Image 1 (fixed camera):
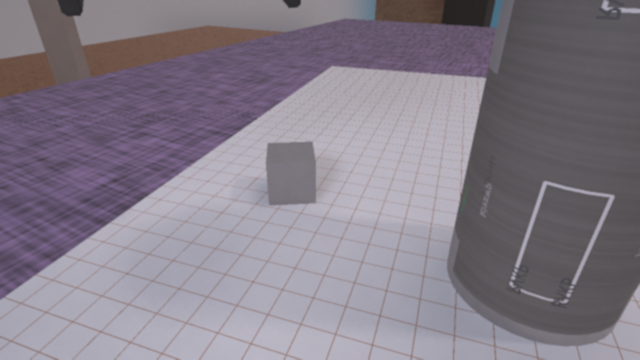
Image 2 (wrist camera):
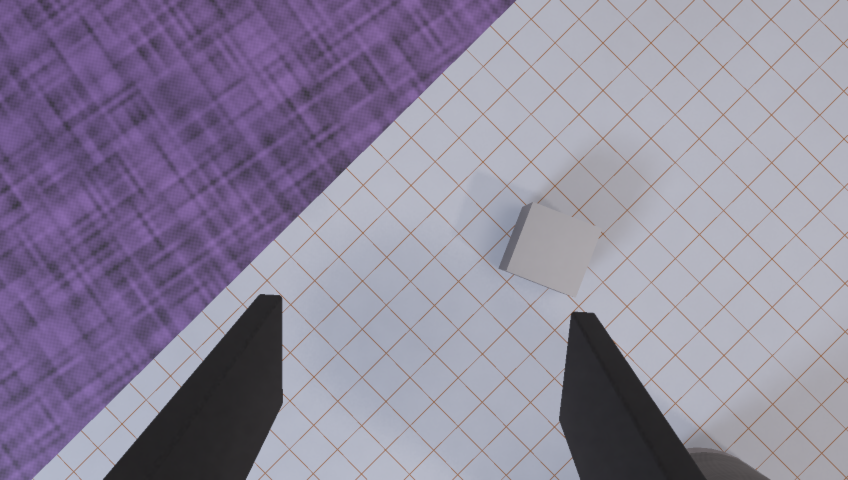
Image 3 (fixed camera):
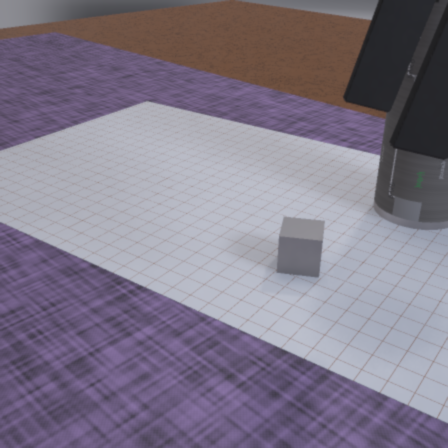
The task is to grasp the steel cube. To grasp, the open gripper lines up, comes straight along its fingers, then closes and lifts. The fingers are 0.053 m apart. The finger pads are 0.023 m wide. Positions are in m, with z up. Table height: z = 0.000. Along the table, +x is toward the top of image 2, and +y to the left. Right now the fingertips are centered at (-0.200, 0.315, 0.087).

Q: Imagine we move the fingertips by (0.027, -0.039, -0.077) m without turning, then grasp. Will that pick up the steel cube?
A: Yes
